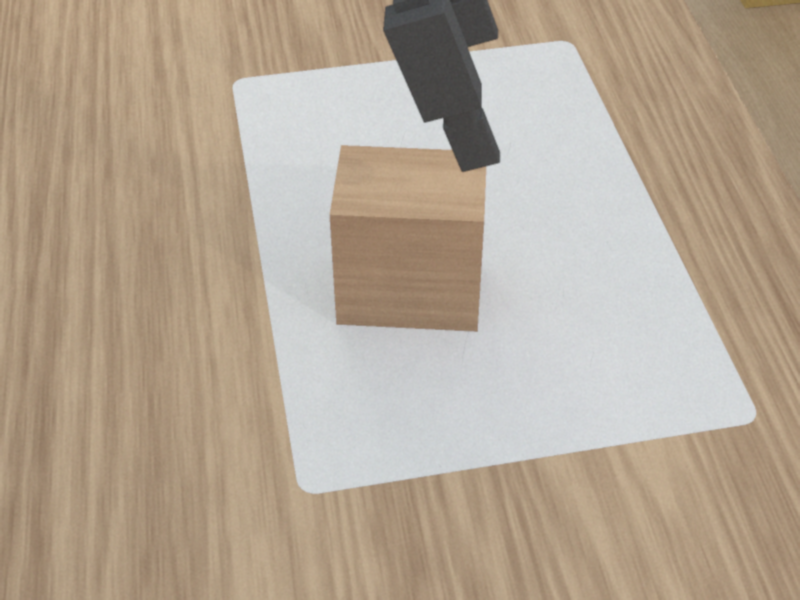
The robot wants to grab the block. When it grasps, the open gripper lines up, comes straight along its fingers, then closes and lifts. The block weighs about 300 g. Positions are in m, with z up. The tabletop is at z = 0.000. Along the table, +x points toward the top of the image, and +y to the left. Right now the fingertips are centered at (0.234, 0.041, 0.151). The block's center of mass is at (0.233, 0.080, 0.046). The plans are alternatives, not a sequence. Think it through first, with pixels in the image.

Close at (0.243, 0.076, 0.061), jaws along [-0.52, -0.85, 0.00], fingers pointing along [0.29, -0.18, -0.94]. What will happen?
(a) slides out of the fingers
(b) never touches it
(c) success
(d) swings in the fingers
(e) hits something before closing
Open fingertips: (347, 181) and (489, 238)
Their height above the table: 0.061 m
Way in: a finger hits the block at (475, 221).
Answer: e

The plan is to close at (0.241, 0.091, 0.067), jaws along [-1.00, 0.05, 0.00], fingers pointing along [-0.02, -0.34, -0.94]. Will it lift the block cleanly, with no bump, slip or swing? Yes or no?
Open fingertips: (386, 264) and (395, 152)
Their height above the table: 0.067 m
Way in: clear.
The fingers overlap it by 0.031 m from their tips.
Width at the pads: 0.062 m
Once gripped, the pads press on it head-on.
Weight: about 300 g
Center of mass: (410, 239)
The pads can hold that.
Answer: Yes

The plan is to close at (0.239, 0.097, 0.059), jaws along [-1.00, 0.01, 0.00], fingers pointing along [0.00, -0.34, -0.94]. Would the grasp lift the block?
Open fingertips: (380, 275) and (383, 162)
Their height above the table: 0.059 m
Way in: clear.
The fingers overlap it by 0.039 m from their tips.
Width at the pads: 0.064 m
Once gripped, the pads press on it about 5° from head-on.
Weight: about 300 g
Center of mass: (410, 239)
The pads can hold that.
Answer: Yes.

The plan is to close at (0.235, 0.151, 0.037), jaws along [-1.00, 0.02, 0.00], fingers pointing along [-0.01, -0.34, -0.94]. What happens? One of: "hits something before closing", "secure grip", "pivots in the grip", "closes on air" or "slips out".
Open fingertips: (287, 307) and (300, 194)
Their height above the table: 0.037 m
Way in: clear.
Between the pads: nothing. They close 0.019 m to the side of it.
Answer: closes on air

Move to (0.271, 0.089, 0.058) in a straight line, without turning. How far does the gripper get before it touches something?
Path of the gripper's tip: (481, 97) to (394, 183)
Height above the table: 0.151 m to 0.058 m
After 0.067 m, a finger hits the block at (406, 218).
Answer: About 0.067 m

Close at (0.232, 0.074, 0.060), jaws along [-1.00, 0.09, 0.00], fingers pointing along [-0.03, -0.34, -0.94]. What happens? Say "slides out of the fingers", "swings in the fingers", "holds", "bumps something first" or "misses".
Open fingertips: (413, 282) and (426, 169)
Their height above the table: 0.060 m
Way in: clear.
The fingers overlap it by 0.038 m from their tips.
Width at the pads: 0.062 m
Once gripped, the pads press on it head-on.
Weight: about 300 g
Center of mass: (410, 239)
The pads can hold that.
Answer: holds

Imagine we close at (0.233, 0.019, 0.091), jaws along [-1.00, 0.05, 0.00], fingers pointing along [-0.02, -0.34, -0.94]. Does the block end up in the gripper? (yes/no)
Open fingertips: (515, 241) and (512, 127)
Their height above the table: 0.091 m
Way in: clear.
Between the pads: nothing. They close 0.006 m to the side of it.
Answer: no
